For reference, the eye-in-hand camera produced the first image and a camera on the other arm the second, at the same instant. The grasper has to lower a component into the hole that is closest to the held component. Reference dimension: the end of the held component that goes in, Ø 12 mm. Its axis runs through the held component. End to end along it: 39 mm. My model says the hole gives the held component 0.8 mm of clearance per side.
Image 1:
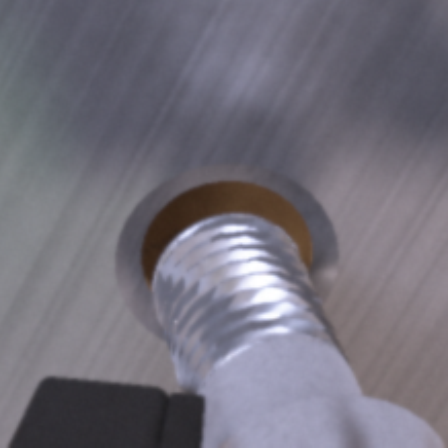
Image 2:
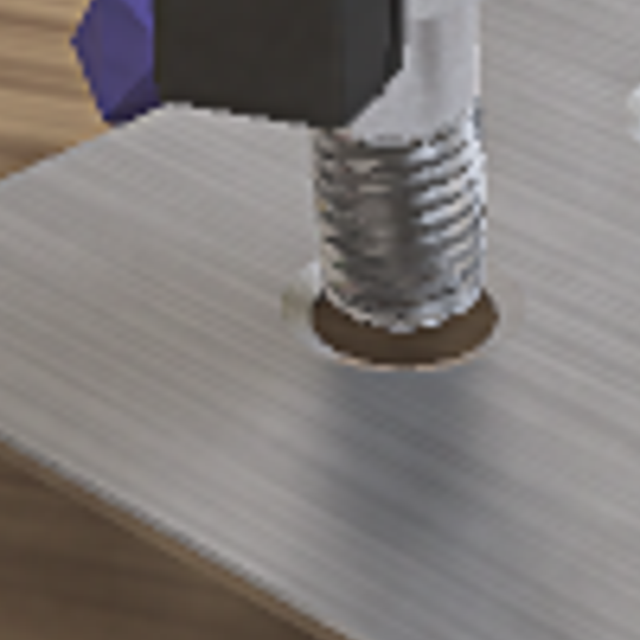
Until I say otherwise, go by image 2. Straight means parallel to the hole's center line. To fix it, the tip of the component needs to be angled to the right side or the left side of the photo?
It needs to be angled to the left side.

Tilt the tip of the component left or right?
Left

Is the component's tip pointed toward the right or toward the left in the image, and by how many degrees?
Toward the right, 3°

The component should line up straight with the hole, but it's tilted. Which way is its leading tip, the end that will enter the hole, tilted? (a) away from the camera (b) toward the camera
a

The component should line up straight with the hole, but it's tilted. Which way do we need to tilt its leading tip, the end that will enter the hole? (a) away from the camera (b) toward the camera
b

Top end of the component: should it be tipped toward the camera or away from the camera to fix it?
away
